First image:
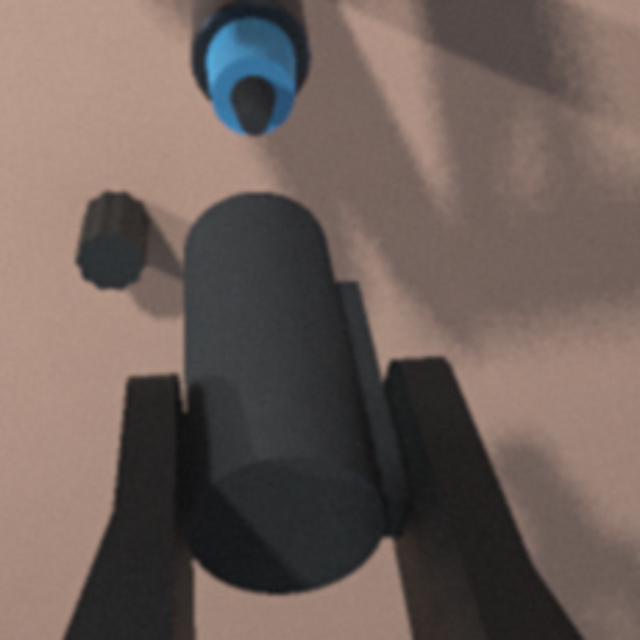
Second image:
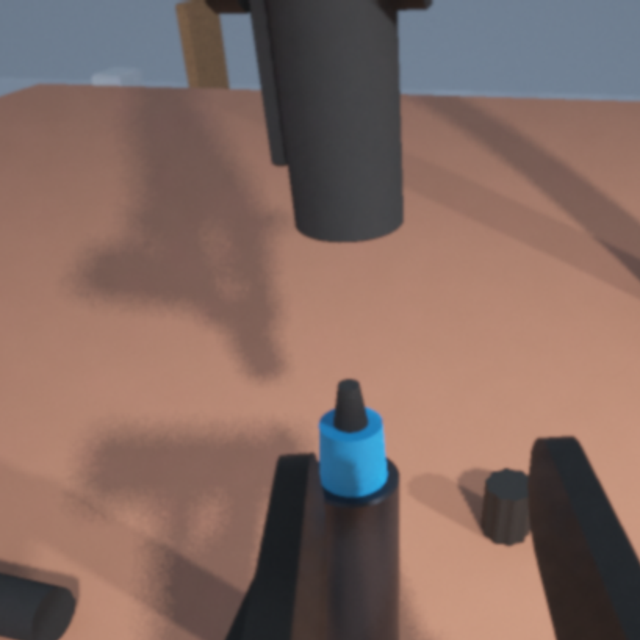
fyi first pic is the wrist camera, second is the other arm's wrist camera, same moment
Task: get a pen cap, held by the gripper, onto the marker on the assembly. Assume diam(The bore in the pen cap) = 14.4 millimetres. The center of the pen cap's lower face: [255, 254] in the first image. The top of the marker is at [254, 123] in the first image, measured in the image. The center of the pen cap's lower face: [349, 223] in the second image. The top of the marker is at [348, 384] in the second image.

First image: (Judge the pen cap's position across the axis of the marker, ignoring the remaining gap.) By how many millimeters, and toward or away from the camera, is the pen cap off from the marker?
3 mm away from the camera.
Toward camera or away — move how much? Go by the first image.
3 mm toward the camera.
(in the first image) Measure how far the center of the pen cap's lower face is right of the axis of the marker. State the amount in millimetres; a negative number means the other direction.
-1
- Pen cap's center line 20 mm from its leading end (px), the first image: [266, 354]
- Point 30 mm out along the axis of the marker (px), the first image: [261, 236]
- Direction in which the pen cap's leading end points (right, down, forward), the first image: [-0.06, -0.63, 0.77]
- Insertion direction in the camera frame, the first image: [-0.02, -0.65, 0.76]
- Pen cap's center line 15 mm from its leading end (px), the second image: [342, 123]
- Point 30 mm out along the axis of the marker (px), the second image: [340, 222]
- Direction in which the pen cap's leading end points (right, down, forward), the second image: [0.03, 0.78, 0.62]
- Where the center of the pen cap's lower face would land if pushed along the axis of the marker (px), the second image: [356, 375]
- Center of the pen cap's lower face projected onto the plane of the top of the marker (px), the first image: [249, 145]
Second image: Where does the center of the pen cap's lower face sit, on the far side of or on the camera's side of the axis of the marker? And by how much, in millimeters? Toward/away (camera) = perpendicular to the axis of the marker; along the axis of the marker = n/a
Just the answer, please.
3 mm to the far side
